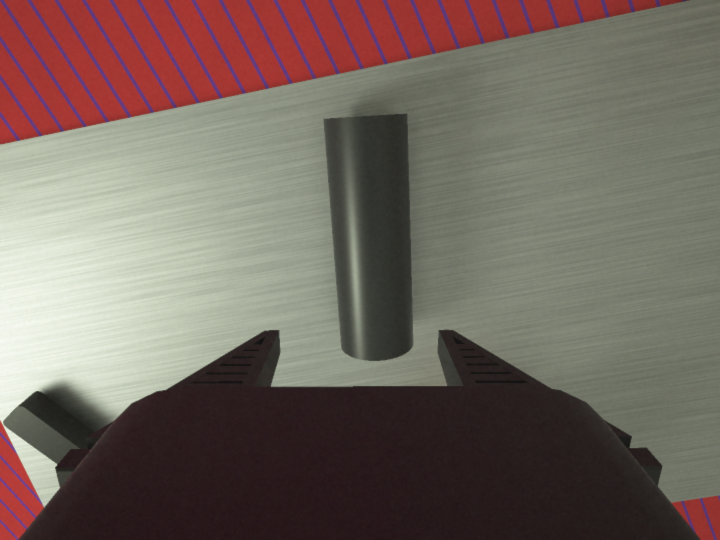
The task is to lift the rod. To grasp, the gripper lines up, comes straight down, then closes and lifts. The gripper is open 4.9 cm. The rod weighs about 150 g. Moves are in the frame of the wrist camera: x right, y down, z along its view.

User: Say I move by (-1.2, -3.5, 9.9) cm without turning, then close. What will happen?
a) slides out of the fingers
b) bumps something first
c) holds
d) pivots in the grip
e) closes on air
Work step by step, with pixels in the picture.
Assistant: Open fingertips: (288, 245) and (383, 245)
Their height above the table: 2.9 cm
Way in: a finger hits the rod at (384, 258).
Answer: b
